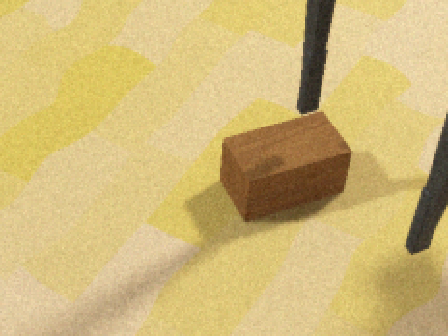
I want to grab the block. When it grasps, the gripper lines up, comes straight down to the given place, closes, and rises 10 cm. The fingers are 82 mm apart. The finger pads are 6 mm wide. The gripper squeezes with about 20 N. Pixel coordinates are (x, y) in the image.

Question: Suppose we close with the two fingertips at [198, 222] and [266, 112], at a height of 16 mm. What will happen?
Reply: A finger catches its edge, and pushes it aside.
